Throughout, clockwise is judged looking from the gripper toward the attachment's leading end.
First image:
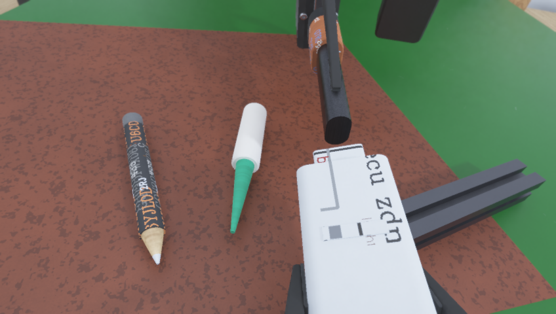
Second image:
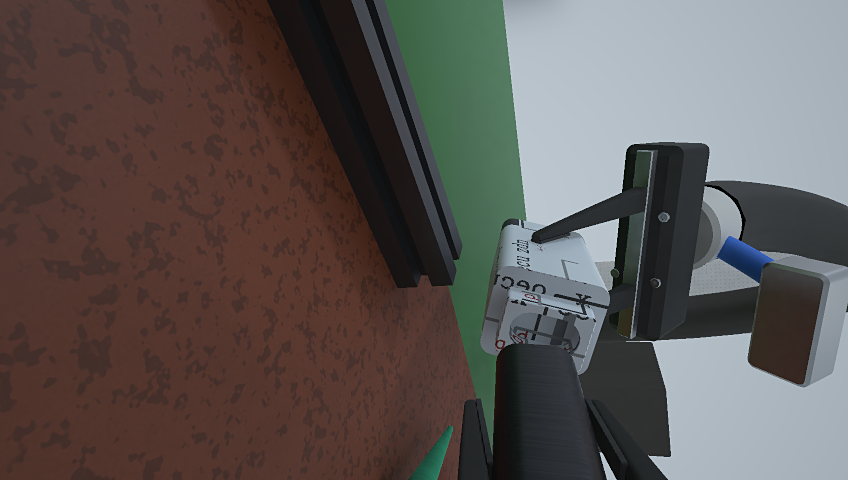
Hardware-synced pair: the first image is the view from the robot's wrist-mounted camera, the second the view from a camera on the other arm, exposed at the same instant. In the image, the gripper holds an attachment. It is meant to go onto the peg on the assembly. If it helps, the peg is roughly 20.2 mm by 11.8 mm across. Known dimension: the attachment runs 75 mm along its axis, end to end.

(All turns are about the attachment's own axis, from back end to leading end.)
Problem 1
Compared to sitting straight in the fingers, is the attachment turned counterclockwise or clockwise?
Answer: Counterclockwise
